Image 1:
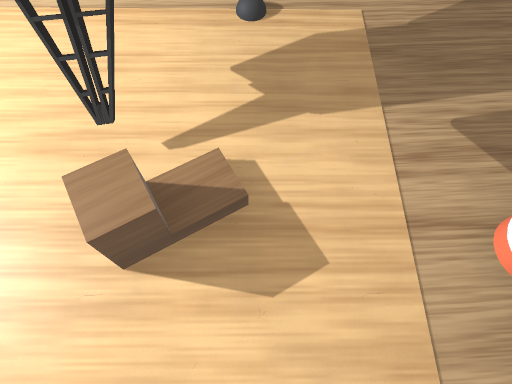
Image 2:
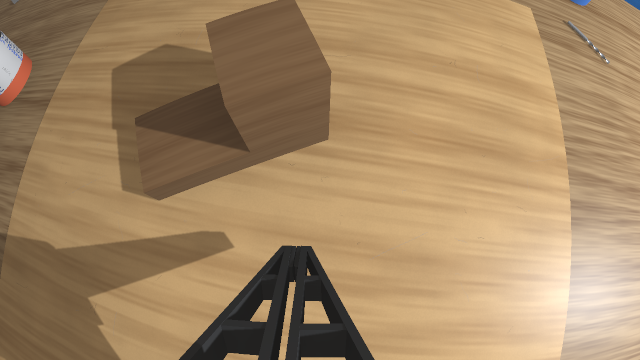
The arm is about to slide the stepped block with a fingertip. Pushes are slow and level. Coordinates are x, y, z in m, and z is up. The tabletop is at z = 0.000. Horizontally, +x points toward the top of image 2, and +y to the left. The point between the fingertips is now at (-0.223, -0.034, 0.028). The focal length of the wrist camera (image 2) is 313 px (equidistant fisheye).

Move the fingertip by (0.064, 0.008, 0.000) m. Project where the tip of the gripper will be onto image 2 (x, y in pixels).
(283, 107)

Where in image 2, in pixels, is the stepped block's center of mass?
(246, 102)

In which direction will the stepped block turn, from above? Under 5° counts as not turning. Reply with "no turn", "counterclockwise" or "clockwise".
counterclockwise
